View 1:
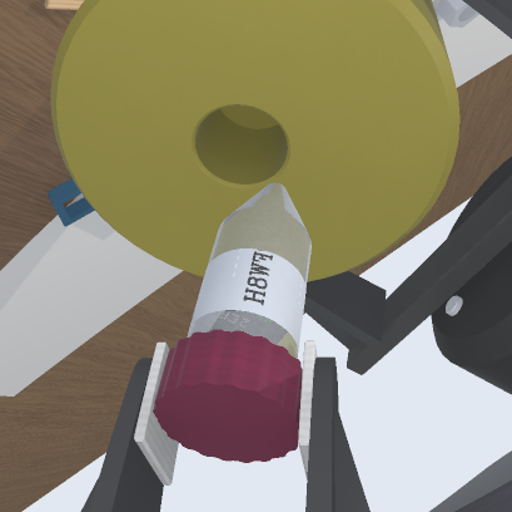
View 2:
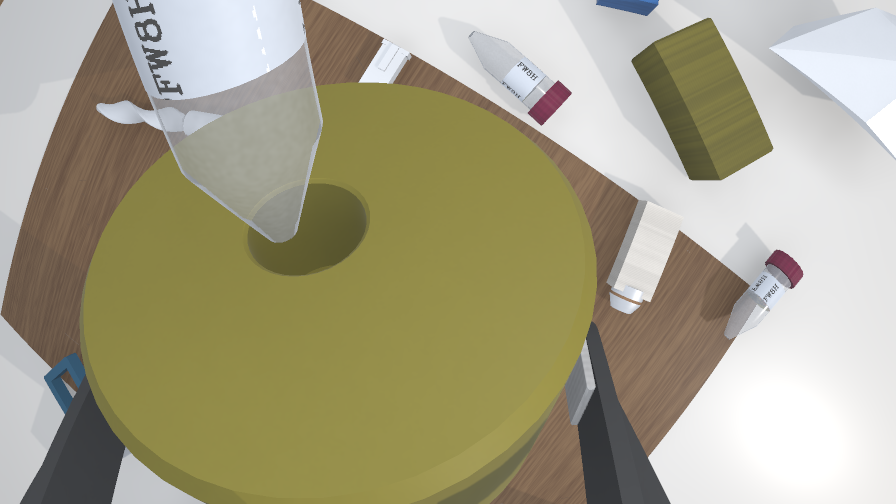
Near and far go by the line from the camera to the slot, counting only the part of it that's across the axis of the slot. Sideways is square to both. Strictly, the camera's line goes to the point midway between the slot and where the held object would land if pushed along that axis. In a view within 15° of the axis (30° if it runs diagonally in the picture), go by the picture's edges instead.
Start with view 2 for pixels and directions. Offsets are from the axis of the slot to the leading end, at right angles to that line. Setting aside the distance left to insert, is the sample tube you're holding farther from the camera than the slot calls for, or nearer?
Nearer
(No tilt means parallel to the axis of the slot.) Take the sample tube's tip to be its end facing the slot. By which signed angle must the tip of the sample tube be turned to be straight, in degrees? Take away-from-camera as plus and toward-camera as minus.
+2°
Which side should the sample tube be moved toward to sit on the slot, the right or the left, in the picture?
right
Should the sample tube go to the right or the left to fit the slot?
It should go to the right.
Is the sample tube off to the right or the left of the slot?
It's off to the left.
